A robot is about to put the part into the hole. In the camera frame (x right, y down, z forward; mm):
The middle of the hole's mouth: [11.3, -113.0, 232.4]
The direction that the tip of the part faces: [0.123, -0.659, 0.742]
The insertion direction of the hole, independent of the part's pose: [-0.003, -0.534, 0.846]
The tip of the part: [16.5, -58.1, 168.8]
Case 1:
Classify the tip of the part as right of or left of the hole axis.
right

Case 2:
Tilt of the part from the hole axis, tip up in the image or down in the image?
up

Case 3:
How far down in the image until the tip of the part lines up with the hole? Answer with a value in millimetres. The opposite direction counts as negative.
-13

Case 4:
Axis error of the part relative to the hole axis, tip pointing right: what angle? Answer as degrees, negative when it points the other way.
7
